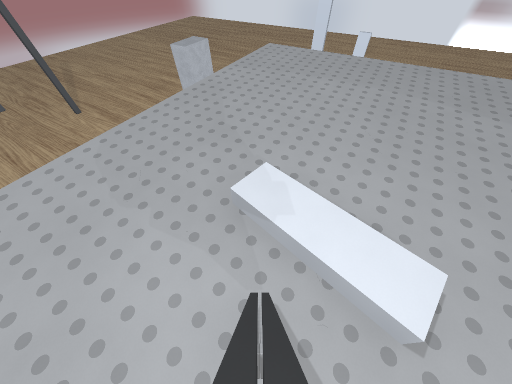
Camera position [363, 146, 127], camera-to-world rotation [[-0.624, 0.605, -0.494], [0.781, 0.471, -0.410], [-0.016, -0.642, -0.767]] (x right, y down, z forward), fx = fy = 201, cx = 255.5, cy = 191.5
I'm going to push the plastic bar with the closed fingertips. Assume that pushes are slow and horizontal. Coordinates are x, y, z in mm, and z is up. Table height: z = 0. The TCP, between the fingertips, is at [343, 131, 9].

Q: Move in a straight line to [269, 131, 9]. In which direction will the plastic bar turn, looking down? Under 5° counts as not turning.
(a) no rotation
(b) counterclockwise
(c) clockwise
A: c
